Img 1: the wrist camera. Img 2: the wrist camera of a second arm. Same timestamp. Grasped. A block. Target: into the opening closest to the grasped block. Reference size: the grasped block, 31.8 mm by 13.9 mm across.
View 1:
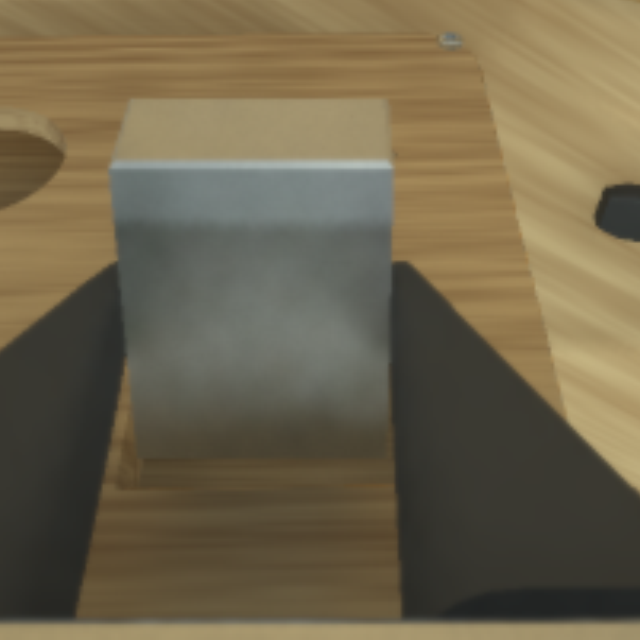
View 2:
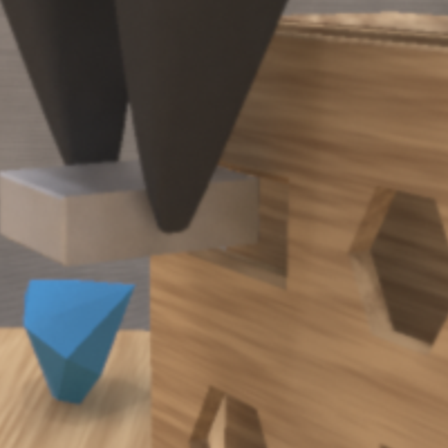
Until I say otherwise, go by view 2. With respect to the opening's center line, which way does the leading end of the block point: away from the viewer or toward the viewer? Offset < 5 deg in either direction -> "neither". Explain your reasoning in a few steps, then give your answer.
Leading end at (221, 197)
30 mm back along its center line: (99, 210)
If it were straight, that would be at (99, 210)
The difference has a component of 0.0 px toward the viewer
At about 2.12 px/mm, that's 0.0 / 2.12 = 0.0 mm
Its tail end leans asin(0.0 / 30) = 0° that way
Answer: neither

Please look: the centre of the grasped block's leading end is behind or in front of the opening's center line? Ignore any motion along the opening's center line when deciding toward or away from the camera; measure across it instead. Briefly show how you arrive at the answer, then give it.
View 2: leading end at (221, 197), opening at (234, 218)
View 1: leading end at (265, 418), opening at (280, 412)
Let g be the gap along the axis, d the offset away from view 2's camera, and s the offset downward in view 2
s ≈ -4.8 mm
In view 2 it looks 2.5 mm out along the axis: 0.85 g + 0.53 d = 2.5
In view 1 it looks -2.1 mm across the axis (right is positive): 0.99 d - 0.16 s = -2.1
Solving: g = 4.7 mm, d = -2.9 mm
Answer: In front

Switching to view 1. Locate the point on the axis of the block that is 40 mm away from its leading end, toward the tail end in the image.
(256, 171)

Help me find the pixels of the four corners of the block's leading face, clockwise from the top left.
(157, 381), (378, 381), (381, 458), (143, 458)

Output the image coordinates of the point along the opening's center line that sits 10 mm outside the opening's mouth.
(279, 357)

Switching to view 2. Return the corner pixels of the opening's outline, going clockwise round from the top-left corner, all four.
(191, 162), (283, 185), (281, 279), (191, 247)

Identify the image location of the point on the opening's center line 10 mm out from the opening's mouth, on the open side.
(196, 222)

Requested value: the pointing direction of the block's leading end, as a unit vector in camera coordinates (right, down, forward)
[0.86, -0.13, 0.50]

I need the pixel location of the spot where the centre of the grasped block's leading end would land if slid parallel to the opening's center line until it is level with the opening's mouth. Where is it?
(239, 196)

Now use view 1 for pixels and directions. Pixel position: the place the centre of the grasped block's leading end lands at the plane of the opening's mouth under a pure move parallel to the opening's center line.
(266, 444)

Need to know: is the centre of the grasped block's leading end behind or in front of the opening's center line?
In front

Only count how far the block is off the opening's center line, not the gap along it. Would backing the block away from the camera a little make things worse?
No
